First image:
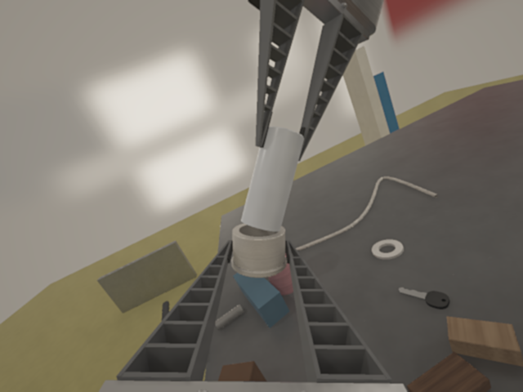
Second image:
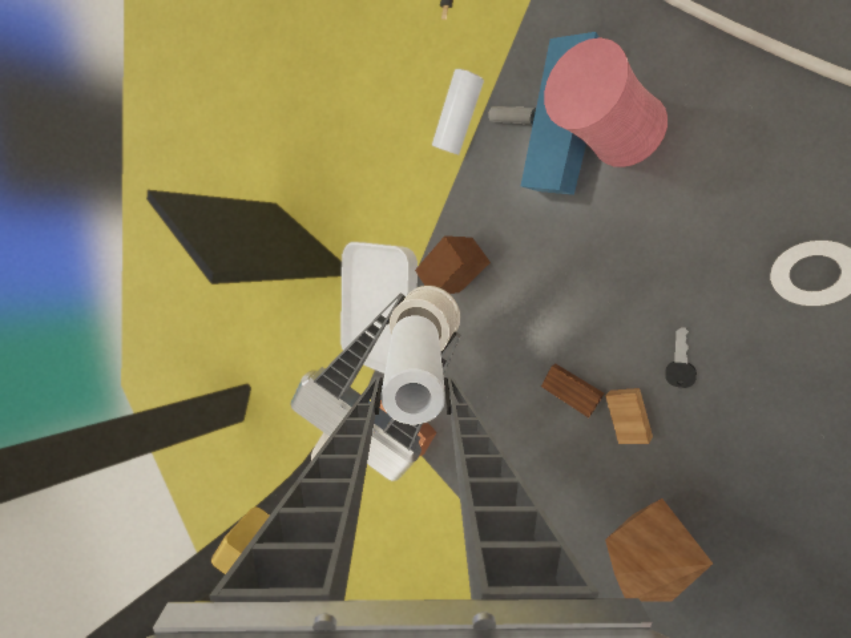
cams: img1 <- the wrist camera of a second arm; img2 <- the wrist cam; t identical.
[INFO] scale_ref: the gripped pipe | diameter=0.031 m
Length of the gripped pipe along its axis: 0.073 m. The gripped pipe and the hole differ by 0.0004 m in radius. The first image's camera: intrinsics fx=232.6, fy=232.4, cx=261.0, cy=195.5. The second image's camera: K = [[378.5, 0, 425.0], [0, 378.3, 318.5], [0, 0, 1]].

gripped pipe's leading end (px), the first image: [260, 225]
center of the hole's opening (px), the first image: [258, 229]
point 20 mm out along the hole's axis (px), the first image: [258, 205]
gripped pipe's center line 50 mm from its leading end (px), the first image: [276, 162]
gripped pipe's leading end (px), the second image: [415, 337]
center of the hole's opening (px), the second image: [418, 329]
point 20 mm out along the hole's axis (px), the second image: [408, 341]
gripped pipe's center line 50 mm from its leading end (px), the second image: [414, 375]
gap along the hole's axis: 4.8 mm
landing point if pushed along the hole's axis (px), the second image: [417, 335]
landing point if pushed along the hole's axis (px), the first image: [260, 231]
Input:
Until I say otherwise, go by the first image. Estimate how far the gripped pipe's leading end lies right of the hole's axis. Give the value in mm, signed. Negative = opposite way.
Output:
1.4
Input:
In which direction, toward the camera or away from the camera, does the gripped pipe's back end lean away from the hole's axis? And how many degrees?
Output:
away, 9 deg
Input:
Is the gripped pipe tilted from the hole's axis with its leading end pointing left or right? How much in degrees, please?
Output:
left, 15 deg
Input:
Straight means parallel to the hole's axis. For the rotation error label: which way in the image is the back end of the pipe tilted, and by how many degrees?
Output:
Right, 15°
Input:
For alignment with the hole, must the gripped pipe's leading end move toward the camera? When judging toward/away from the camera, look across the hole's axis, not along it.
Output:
no
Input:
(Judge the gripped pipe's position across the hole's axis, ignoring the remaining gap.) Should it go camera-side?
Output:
No.
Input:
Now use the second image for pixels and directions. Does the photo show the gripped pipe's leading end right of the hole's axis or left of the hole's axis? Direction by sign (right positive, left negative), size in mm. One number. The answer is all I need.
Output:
-0.8
